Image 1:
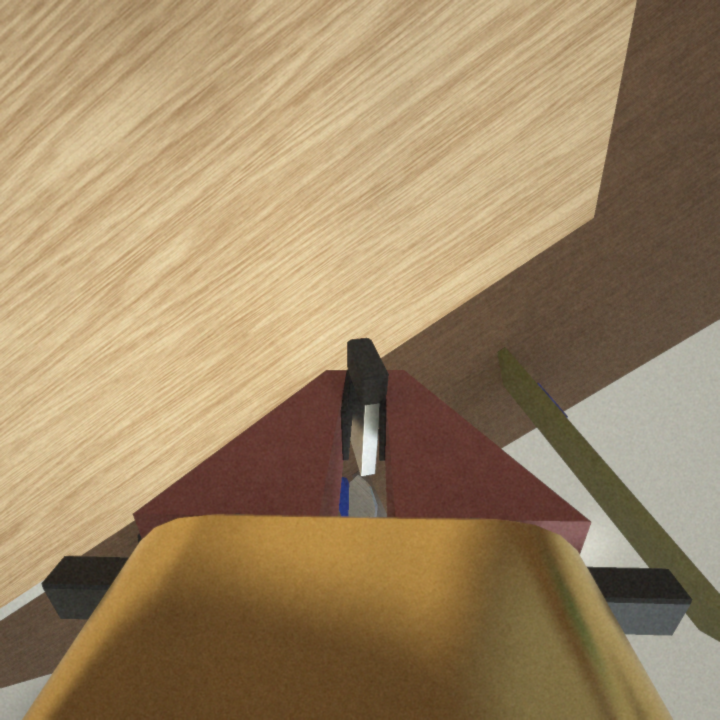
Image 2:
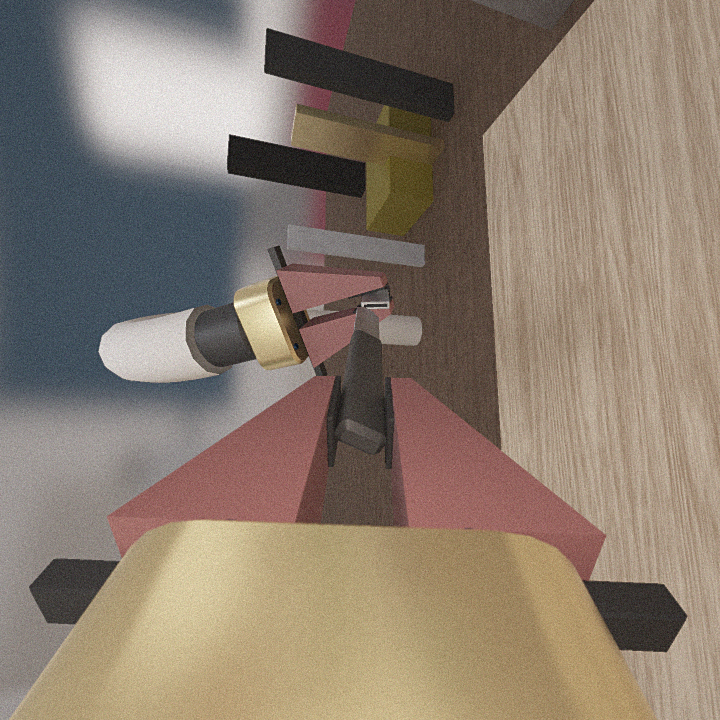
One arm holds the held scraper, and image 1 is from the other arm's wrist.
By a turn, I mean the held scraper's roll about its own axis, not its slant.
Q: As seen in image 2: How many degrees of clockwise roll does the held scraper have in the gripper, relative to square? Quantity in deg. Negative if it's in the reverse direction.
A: 26
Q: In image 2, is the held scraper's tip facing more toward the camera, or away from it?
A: away
